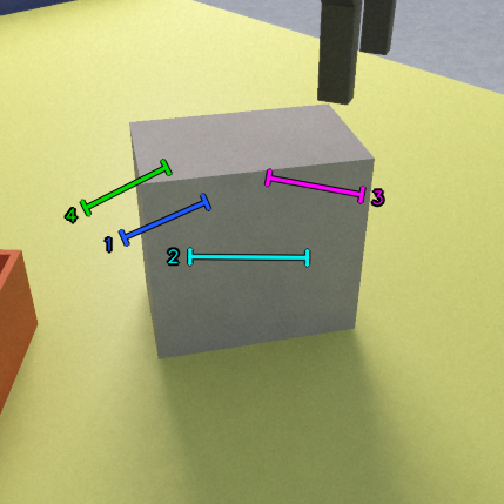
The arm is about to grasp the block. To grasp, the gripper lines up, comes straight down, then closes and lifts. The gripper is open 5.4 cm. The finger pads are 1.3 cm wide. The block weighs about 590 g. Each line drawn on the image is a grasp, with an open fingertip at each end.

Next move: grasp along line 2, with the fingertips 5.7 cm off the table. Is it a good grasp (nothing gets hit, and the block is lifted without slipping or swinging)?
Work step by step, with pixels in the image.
Open fingertips: [190, 256] and [307, 257]
Way in: a finger hits the block at [184, 180].
Answer: No.
